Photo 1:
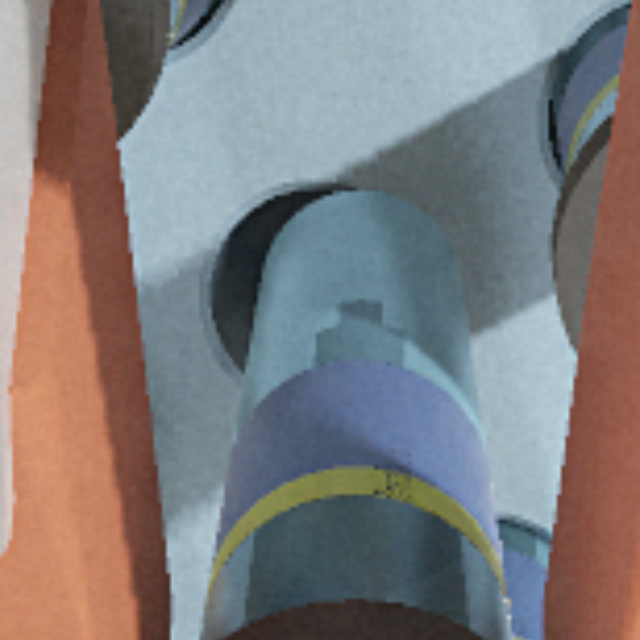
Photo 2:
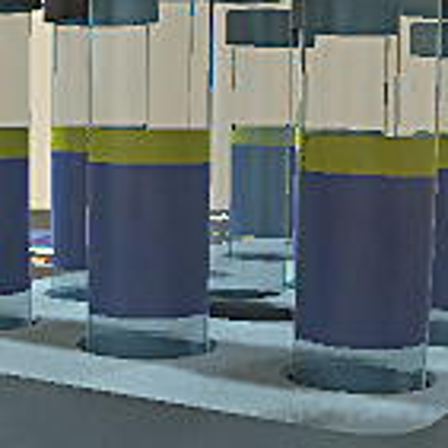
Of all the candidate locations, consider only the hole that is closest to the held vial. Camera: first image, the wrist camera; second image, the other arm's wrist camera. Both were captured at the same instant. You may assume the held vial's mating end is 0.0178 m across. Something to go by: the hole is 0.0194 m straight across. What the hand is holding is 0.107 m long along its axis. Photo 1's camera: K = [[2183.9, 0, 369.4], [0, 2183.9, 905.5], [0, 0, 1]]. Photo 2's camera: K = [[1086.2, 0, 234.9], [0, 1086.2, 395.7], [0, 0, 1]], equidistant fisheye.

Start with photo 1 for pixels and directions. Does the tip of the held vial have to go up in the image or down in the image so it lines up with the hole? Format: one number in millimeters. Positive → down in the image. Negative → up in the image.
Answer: +1.6
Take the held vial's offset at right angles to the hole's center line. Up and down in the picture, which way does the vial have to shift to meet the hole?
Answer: Down
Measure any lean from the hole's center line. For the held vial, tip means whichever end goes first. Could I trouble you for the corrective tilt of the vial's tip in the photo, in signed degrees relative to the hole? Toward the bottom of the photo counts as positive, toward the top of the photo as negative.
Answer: +2°
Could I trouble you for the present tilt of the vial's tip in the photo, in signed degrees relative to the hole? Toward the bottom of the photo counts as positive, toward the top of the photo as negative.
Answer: -2°
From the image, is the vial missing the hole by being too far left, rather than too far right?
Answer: No
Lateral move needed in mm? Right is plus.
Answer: -4.3 mm
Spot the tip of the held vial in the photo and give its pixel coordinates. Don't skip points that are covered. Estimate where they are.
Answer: [361, 290]
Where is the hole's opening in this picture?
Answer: [315, 301]
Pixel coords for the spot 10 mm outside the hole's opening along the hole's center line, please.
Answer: [307, 328]
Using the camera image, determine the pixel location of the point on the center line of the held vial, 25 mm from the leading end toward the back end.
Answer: [360, 371]
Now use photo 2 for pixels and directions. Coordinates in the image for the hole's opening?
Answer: [256, 310]
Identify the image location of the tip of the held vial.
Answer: [235, 293]
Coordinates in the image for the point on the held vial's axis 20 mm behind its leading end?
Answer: [237, 180]
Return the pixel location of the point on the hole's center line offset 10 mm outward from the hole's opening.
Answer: [257, 253]
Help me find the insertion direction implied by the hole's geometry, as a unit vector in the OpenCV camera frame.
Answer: [-0.02, 0.97, 0.25]
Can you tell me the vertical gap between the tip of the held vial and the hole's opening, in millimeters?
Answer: 2.5
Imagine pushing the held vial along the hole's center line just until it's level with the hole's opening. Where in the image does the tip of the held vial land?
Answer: [235, 307]
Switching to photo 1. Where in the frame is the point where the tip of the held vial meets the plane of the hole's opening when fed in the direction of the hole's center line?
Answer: [362, 284]
